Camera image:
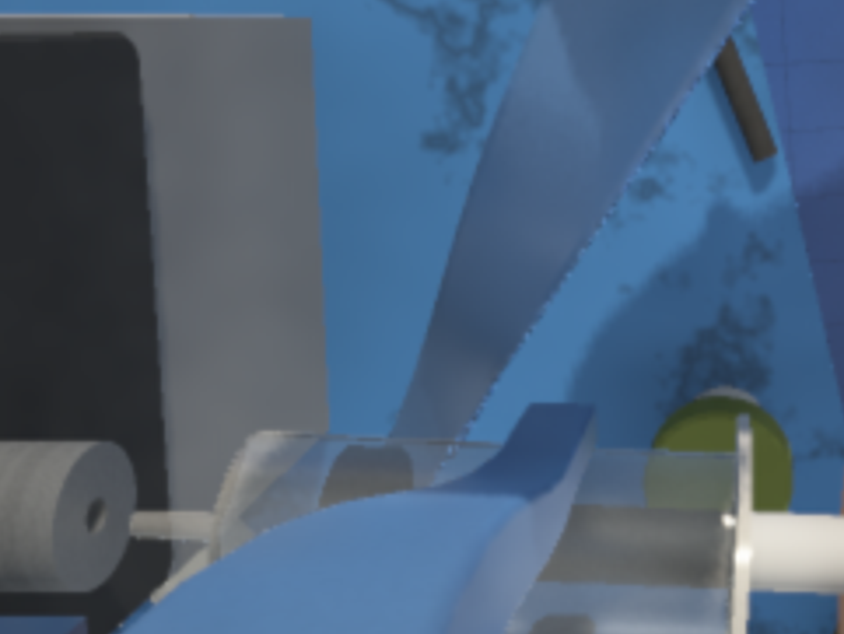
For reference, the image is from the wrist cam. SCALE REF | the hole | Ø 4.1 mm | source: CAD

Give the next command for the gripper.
Swing the held part's tail end 2.2° up in the image and 2.7° closer to the camera, pivoting on its tip. Shift the held part 0.9 mm up in the image and 6.2 mm closer to the camera. Then push it straight in.

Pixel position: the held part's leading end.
[134, 523]

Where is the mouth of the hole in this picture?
[96, 515]

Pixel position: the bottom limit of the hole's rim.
[93, 533]

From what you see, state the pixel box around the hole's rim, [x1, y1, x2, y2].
[86, 497, 106, 533]

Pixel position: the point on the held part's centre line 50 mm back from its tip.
[553, 542]

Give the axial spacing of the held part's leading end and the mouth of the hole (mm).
1.4 mm

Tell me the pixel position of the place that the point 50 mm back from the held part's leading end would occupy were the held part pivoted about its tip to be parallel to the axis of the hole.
[551, 526]

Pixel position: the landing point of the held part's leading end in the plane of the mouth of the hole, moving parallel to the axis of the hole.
[123, 523]

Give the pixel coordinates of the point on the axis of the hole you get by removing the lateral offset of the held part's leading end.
[108, 515]
